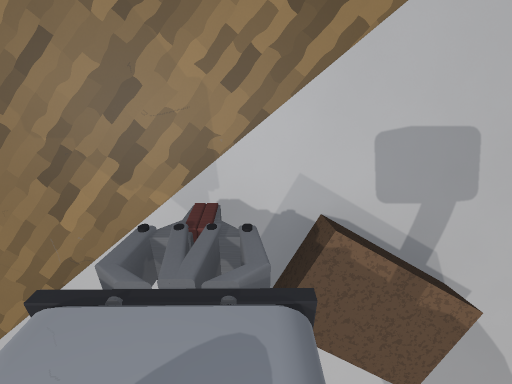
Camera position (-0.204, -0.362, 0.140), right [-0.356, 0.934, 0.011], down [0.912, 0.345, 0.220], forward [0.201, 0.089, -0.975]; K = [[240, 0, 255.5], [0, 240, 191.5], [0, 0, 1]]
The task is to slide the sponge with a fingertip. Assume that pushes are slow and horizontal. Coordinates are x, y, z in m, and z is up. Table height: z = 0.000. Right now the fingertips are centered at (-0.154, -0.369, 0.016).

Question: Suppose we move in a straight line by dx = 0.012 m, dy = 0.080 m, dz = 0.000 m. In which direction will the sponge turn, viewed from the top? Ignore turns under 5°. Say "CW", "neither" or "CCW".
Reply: neither

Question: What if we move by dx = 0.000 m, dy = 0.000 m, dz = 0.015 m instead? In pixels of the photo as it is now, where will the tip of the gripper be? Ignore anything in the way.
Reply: (202, 232)

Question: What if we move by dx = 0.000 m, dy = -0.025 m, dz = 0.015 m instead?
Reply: (152, 215)

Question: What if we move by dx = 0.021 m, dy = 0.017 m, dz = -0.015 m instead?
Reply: (228, 251)

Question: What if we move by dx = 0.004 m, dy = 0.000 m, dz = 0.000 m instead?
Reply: (205, 229)

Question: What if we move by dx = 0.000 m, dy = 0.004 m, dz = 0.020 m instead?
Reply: (209, 239)

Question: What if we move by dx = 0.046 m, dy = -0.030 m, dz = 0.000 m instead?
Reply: (132, 276)
